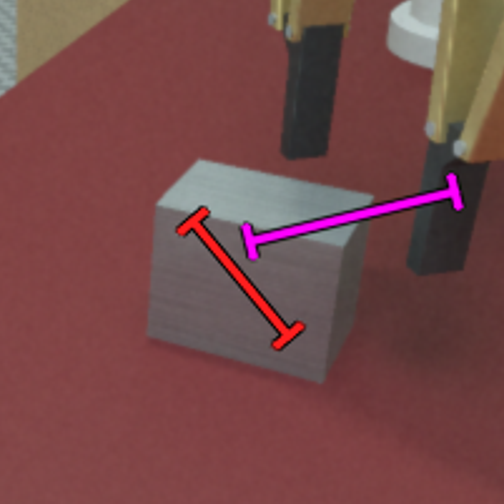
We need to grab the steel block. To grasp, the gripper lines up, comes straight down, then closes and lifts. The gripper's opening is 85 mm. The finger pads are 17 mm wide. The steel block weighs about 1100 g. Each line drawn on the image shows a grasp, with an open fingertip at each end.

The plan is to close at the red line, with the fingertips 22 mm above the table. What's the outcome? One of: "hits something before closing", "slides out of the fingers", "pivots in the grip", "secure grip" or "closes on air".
pivots in the grip
